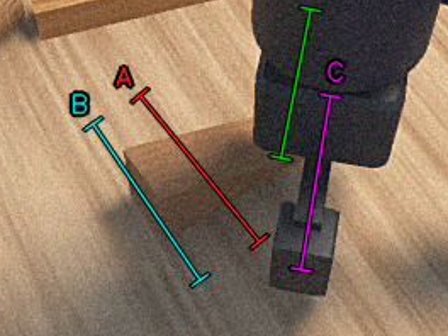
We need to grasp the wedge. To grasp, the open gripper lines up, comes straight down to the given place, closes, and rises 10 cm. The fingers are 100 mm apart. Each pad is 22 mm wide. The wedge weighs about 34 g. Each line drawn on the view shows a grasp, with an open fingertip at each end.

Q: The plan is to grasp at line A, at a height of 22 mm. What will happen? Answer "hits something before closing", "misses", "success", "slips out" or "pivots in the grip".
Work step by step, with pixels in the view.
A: Open fingertips: (139, 95) and (259, 241)
Way in: clear.
The fingers overlap it by 10 mm from their tips.
Width at the pads: 31 mm
Once gripped, the pads press on it head-on.
Weight: about 34 g
Center of mass: (198, 173), 1 mm horizontally from the middle of where it's gripped
The pads can hold that.
Answer: success
